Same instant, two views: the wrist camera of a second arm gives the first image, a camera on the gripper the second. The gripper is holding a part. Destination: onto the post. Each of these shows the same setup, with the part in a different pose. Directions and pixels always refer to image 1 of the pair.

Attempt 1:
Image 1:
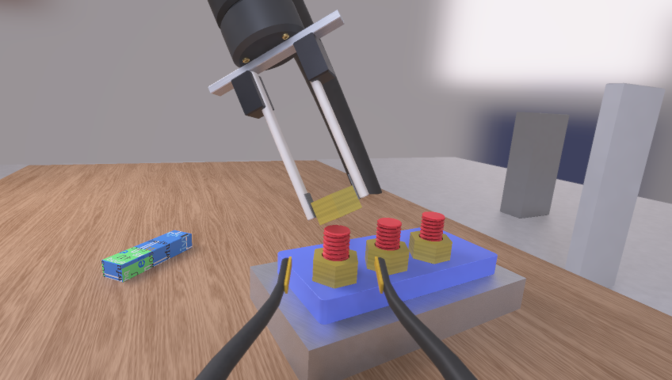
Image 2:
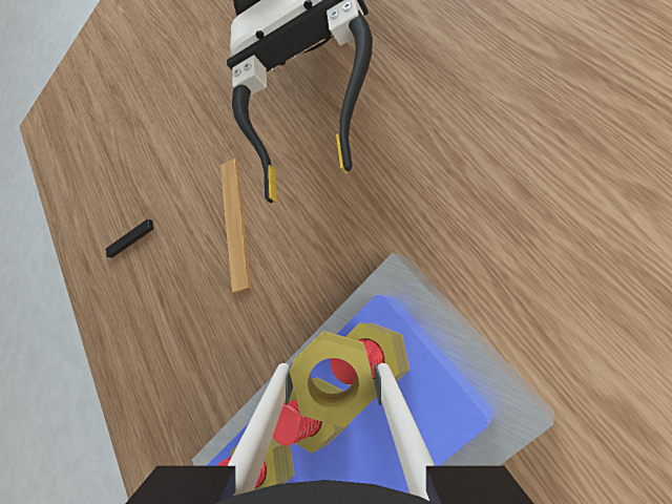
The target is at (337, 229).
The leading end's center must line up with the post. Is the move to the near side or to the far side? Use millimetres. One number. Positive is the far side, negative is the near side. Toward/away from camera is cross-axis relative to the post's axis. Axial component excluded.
-2.4
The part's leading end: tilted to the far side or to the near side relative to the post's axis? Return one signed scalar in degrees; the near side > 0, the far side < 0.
+16
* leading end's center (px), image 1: (341, 215)
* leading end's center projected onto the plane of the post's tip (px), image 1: (340, 228)
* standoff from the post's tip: 9.4 mm

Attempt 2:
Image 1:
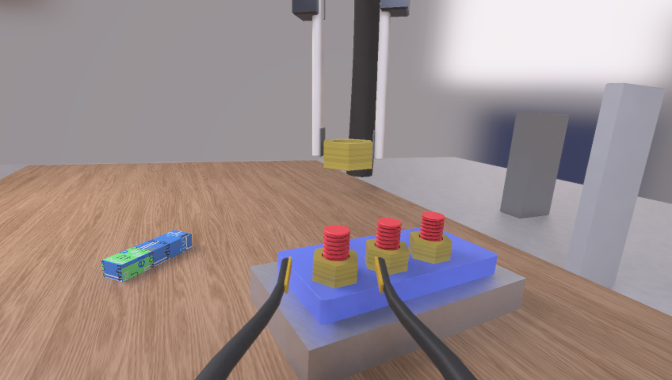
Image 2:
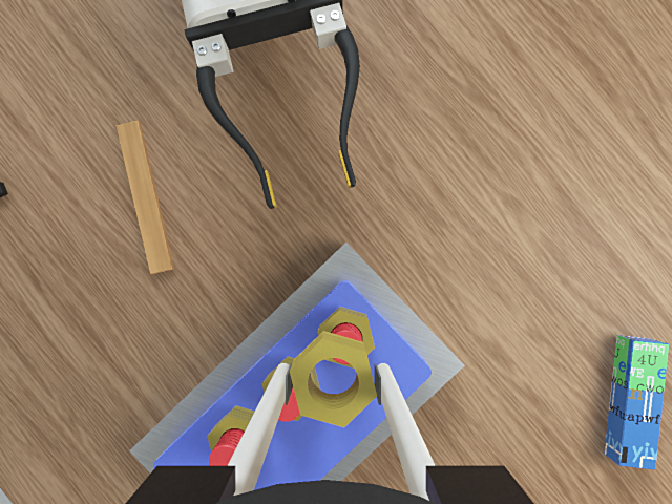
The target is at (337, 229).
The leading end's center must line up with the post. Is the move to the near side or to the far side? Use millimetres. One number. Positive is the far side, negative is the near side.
+2.1
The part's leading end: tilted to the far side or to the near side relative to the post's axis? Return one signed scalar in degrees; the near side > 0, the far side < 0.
0
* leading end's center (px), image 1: (347, 166)
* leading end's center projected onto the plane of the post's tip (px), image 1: (343, 230)
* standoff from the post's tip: 47.0 mm

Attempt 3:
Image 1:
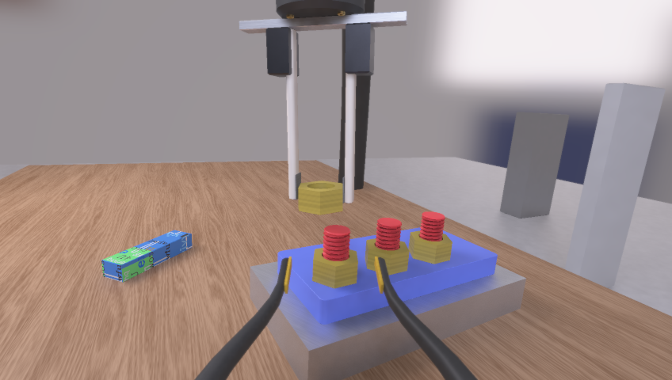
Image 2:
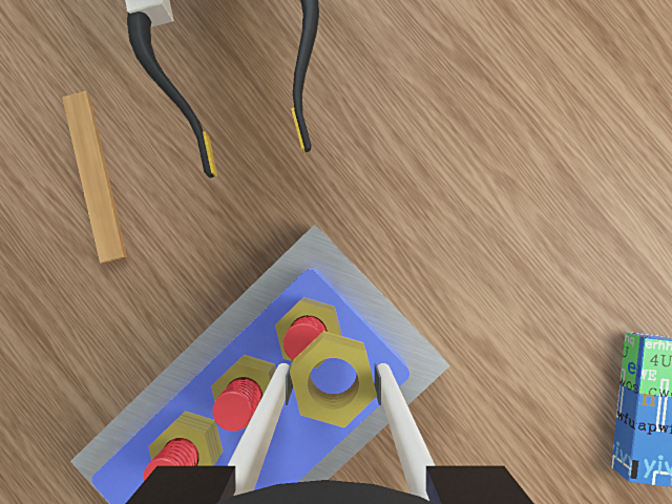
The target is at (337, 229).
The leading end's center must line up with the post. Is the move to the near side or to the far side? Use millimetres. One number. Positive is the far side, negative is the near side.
-12.6
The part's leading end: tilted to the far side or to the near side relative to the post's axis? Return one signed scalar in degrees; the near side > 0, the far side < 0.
0
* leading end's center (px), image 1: (321, 207)
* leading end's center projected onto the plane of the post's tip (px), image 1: (320, 222)
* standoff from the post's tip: 11.6 mm

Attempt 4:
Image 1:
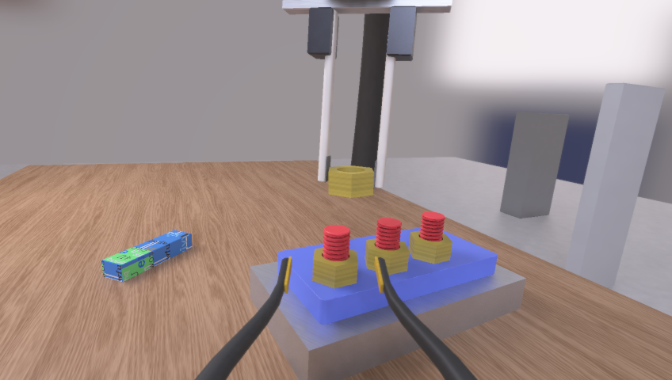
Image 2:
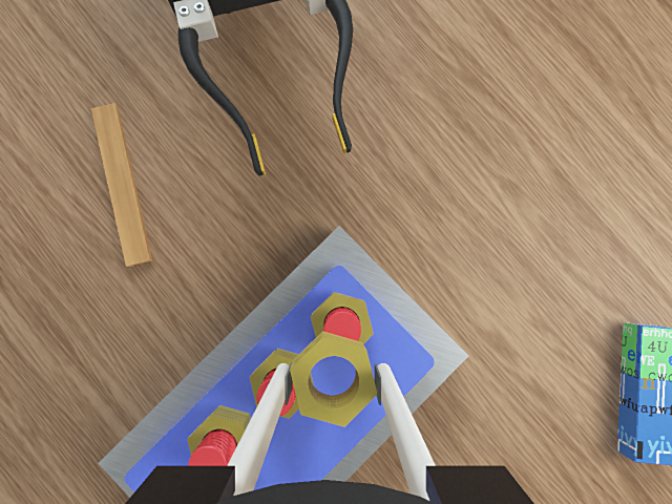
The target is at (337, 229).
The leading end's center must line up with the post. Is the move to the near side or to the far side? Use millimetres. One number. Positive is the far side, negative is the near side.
-13.2
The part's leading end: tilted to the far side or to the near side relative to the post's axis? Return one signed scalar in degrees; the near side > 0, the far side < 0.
0
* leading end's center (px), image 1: (350, 192)
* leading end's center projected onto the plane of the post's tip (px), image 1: (348, 223)
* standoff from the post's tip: 24.9 mm
